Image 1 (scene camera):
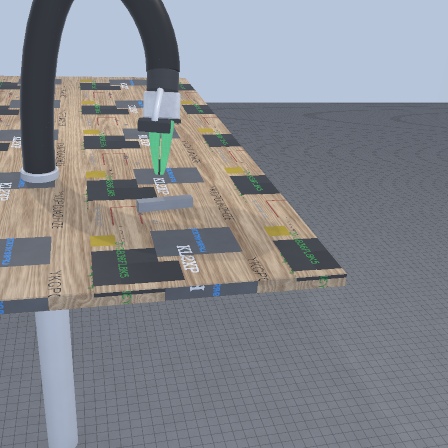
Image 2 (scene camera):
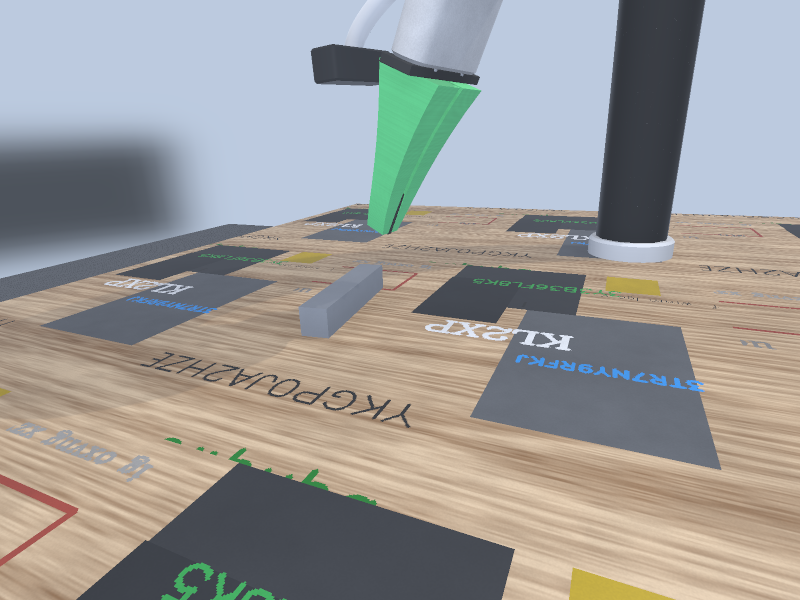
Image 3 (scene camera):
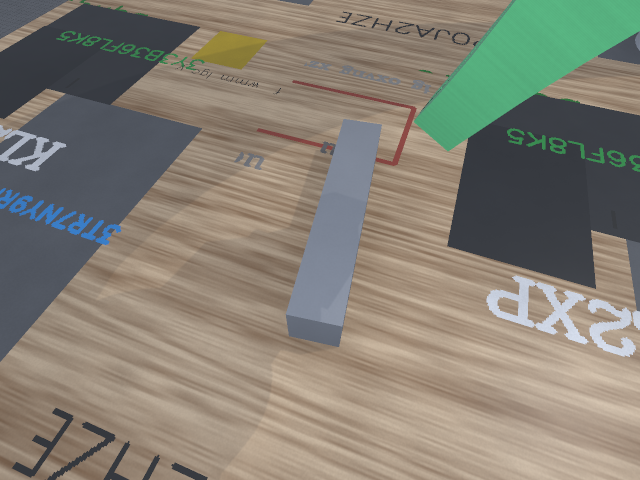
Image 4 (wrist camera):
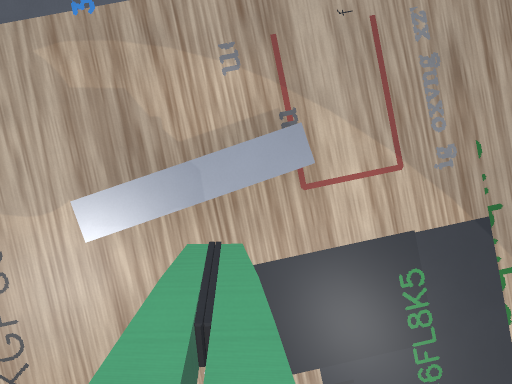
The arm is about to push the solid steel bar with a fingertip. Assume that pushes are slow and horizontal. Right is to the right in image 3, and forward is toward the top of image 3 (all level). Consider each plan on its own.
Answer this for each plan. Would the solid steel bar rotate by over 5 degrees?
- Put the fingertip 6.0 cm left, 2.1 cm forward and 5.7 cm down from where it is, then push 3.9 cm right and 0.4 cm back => Yes
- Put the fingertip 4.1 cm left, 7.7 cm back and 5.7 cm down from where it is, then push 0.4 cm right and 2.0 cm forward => No
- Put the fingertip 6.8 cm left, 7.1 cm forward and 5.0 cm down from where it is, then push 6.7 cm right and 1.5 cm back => Yes
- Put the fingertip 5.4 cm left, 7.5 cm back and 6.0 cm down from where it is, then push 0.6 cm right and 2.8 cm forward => No
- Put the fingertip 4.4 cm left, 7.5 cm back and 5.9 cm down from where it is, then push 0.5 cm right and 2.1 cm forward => No
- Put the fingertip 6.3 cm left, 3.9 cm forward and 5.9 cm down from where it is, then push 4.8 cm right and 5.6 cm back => Yes
